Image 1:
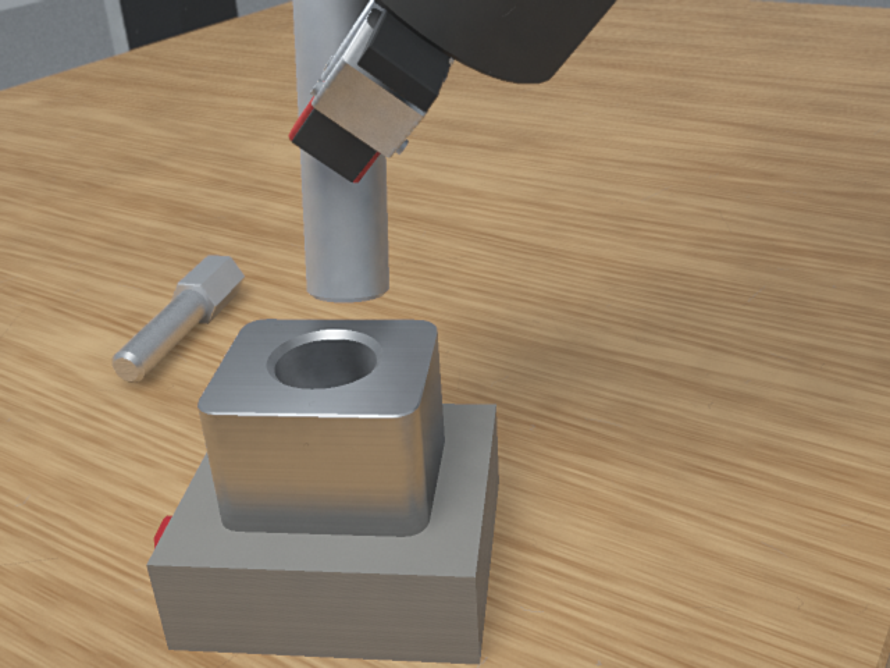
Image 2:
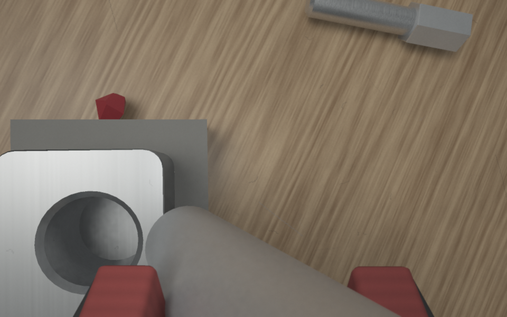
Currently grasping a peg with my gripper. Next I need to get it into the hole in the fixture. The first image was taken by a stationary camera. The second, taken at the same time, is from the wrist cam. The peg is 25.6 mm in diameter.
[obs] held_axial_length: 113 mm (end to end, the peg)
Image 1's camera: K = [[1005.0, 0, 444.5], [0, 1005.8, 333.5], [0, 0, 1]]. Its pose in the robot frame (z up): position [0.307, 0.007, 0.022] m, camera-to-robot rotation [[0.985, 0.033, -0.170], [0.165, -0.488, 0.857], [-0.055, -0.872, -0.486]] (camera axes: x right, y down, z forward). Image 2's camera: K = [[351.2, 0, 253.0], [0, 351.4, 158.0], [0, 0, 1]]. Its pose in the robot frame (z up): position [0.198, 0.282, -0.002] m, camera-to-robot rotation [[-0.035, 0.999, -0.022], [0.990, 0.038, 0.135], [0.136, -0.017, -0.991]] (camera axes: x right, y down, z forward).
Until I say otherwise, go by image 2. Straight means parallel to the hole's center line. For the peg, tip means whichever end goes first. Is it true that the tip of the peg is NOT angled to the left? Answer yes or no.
no
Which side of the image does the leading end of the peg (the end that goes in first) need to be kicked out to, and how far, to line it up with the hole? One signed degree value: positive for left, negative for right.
-14°
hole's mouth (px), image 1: (325, 358)
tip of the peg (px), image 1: (348, 294)
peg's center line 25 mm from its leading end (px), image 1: (345, 214)
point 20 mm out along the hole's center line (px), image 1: (317, 295)
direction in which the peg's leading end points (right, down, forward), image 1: [0.01, 0.96, 0.27]
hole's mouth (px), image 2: (89, 242)
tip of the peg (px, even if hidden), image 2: (186, 244)
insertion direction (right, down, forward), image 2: [-0.14, 0.02, 0.99]
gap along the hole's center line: 5 mm
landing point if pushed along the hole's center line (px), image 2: (186, 241)
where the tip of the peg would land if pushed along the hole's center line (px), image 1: (349, 307)
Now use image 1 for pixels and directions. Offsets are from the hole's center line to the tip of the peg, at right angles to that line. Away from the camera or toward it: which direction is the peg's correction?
Toward the camera.
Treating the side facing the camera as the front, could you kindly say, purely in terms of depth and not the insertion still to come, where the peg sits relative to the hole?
Behind it
